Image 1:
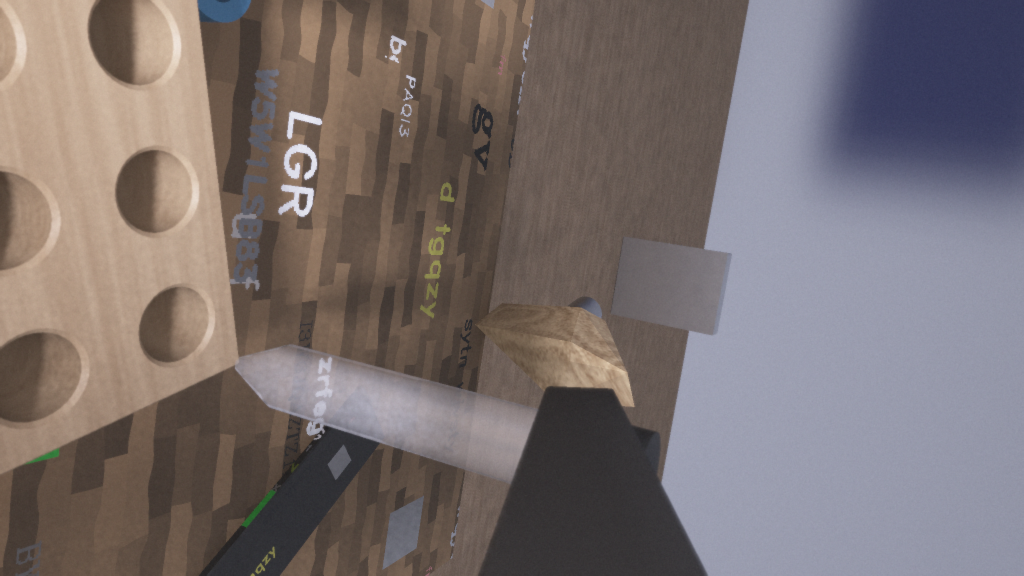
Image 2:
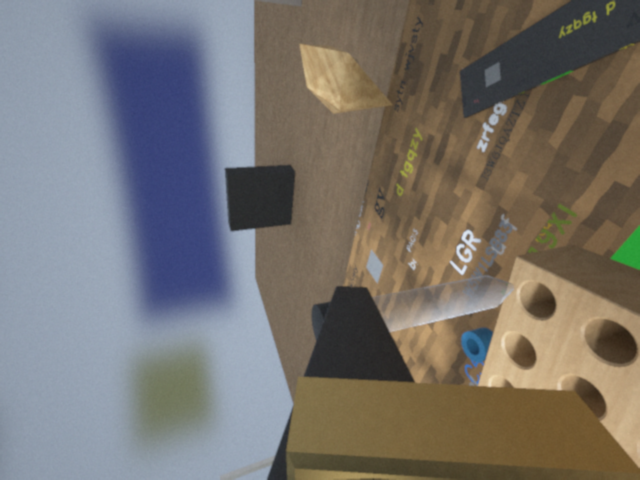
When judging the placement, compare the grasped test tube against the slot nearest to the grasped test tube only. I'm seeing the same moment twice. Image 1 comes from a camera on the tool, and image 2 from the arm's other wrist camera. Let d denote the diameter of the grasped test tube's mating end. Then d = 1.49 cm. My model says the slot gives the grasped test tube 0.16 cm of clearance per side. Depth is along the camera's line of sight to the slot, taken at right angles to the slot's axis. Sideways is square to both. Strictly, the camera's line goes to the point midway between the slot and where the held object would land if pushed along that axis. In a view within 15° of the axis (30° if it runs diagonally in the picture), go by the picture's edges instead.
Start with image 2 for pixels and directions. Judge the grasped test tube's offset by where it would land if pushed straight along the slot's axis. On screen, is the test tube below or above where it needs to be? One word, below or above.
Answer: above
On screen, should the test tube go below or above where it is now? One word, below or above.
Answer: below
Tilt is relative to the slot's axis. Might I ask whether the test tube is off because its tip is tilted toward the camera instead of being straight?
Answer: Yes
